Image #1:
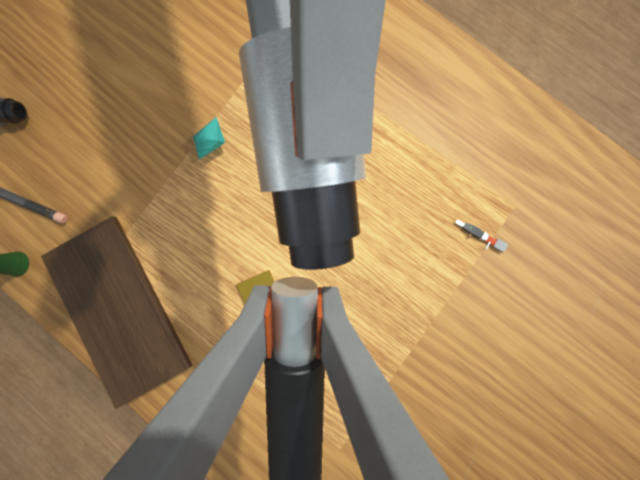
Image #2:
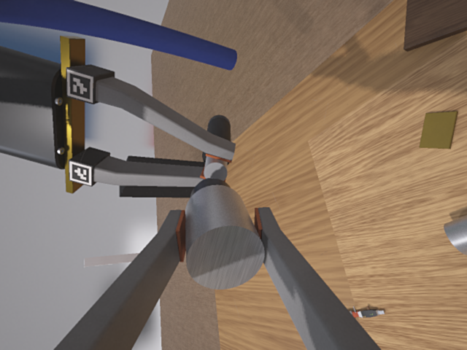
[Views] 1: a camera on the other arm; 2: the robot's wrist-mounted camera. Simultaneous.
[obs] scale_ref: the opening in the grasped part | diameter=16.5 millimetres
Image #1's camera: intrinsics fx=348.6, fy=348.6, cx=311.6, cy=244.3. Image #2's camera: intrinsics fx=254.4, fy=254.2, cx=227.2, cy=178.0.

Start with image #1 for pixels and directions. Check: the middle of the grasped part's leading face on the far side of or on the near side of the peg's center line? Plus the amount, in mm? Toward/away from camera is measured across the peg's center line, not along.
Near side, 0.7 mm
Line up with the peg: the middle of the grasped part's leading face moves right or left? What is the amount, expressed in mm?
Left, 9.2 mm
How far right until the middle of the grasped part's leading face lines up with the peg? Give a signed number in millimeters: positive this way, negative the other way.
-9.2
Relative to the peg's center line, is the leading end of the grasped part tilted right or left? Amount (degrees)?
Right, 8.0°
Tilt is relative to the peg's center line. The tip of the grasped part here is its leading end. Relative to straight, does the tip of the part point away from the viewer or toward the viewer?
toward
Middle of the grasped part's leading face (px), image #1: [322, 260]
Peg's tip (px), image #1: [294, 286]
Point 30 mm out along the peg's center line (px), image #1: [294, 198]
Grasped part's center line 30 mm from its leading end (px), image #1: [310, 166]
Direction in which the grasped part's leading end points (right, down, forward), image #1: [0.13, 0.97, 0.22]
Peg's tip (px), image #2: [215, 173]
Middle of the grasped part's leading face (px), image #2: [210, 192]
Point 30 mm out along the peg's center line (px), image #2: [213, 198]
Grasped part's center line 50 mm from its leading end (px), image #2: [221, 239]
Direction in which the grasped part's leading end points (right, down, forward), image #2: [-0.16, -0.39, 0.91]
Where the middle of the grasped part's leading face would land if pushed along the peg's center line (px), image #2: [211, 184]
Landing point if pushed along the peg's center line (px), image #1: [321, 287]
